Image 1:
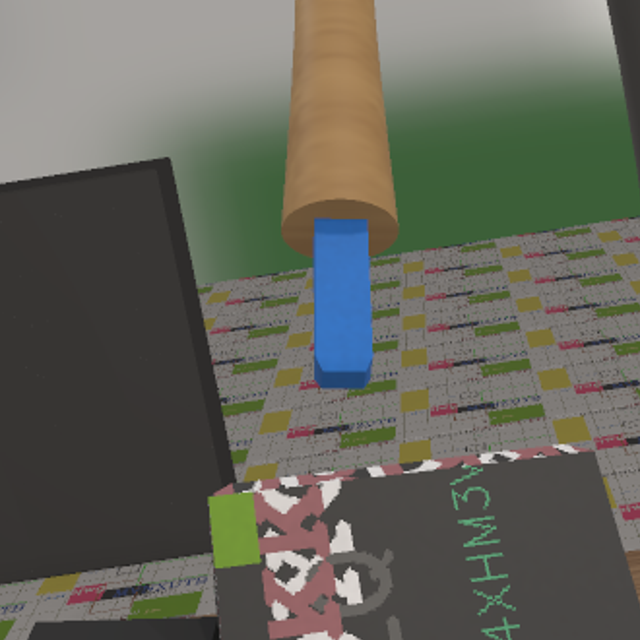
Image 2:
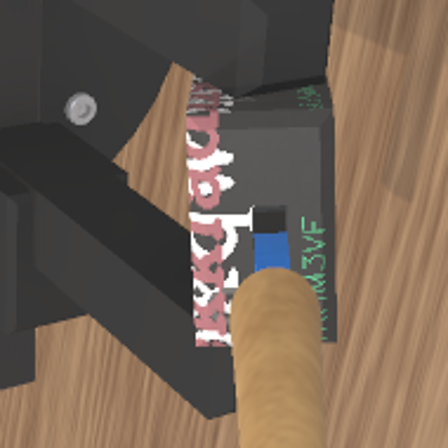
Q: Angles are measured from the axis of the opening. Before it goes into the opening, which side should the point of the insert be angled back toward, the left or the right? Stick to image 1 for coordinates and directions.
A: It should be angled back toward the right.
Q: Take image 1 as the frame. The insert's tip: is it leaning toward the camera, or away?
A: toward
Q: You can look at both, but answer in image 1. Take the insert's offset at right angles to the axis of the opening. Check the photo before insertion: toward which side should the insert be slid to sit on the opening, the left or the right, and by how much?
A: The right, 1.1 mm
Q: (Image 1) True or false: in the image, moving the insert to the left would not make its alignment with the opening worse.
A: False
